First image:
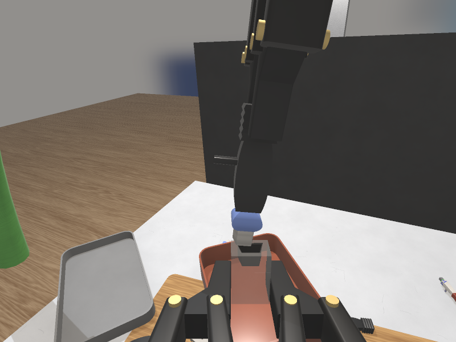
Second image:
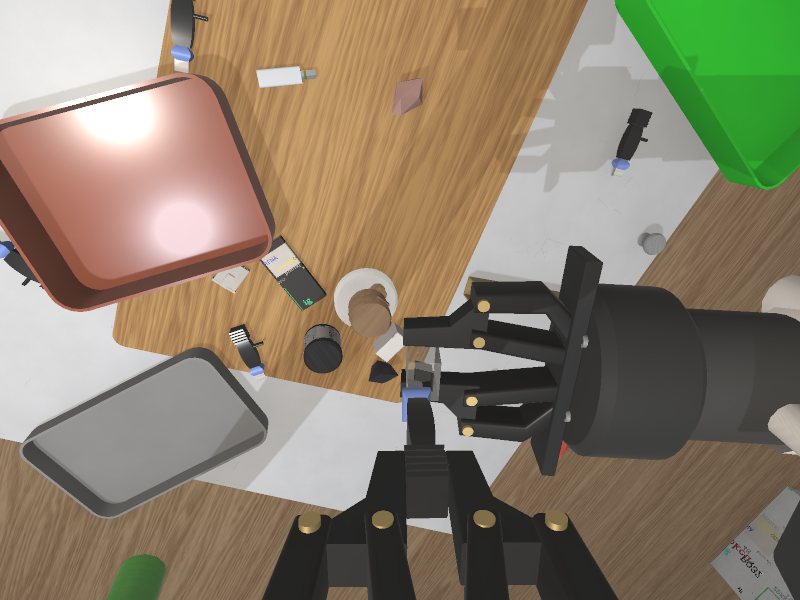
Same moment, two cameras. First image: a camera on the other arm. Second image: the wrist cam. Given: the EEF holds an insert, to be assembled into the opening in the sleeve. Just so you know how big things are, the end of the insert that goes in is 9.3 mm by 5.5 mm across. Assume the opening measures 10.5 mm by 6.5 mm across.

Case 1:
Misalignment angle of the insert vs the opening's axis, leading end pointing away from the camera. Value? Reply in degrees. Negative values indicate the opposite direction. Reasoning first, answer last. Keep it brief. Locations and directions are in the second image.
If it were straight, the insert would be seen about 33° from end-on
It's seen about 28° from end-on
Its rear end leans 33 - 28 = 5° toward the camera, so its leading end points away from the camera
Answer: 5

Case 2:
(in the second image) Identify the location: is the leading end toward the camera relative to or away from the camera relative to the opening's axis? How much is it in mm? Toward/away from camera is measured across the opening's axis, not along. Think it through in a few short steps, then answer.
The second image: leading end at [414, 389], opening at [423, 382]
The first image: leading end at [243, 242], opening at [250, 247]
Let g be the gap along the axis, d the offset away from the second image's camera, and s the offset to the right in the second image
s ≈ -3.6 mm
In the second image it looks 2.4 mm out along the axis: 0.54 g + 0.84 d + 0.02 s = 2.4
In the first image it looks 2.1 mm out along the axis: 0.84 g - 0.11 d - 0.53 s = 2.1
Solving: g = 0.6 mm, d = 2.6 mm
Answer: 2.6 mm away
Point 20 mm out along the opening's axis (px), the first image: [251, 204]
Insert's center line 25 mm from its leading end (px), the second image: [418, 425]
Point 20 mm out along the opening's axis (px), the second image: [426, 414]
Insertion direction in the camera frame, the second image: [-0.02, -0.39, 0.92]
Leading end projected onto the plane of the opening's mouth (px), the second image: [414, 388]
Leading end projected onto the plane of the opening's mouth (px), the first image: [243, 243]
